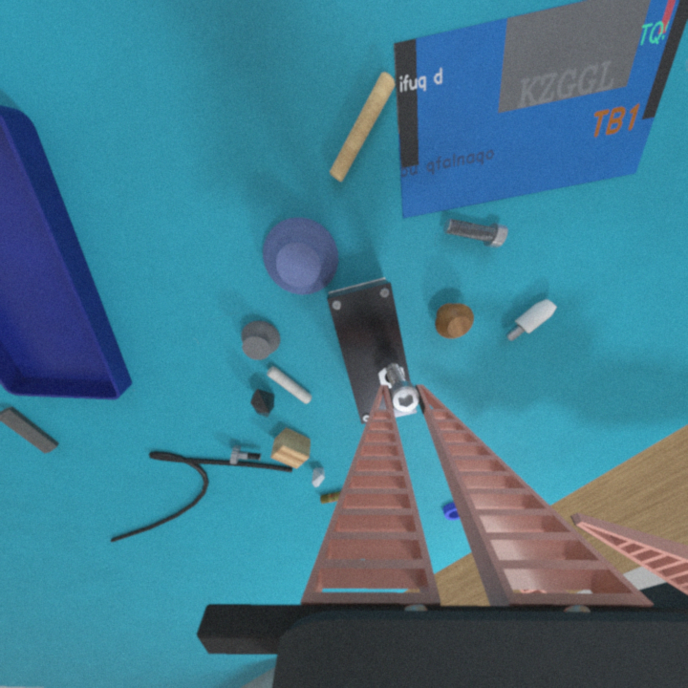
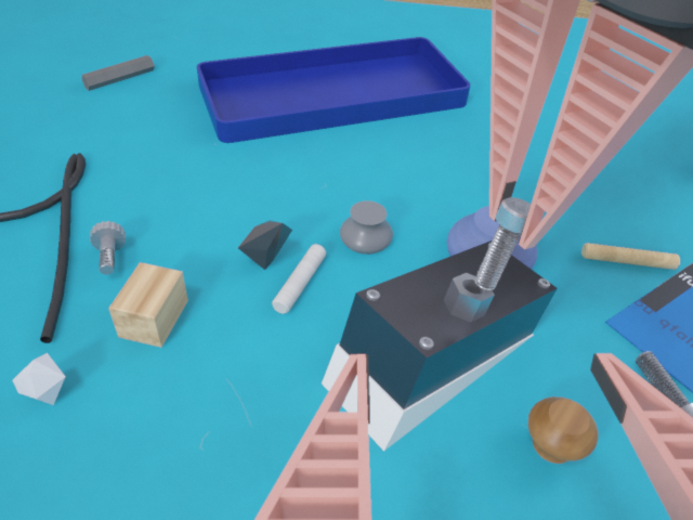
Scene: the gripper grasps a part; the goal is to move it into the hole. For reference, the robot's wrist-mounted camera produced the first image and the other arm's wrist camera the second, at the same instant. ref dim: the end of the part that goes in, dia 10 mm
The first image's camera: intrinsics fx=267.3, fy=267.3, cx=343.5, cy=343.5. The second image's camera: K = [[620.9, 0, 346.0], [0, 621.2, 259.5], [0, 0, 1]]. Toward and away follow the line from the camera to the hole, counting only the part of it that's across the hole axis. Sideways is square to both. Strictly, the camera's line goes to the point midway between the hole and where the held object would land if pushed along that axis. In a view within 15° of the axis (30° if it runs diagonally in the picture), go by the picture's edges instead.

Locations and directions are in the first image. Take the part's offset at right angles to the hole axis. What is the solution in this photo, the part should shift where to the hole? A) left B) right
A
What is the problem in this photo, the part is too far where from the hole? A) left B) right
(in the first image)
B
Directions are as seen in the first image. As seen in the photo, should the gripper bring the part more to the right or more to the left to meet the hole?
It should bring it more to the left.
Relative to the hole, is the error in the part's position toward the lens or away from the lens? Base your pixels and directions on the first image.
Toward the lens
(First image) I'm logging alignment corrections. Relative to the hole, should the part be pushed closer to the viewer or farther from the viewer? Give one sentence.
It should be pushed farther from the viewer.
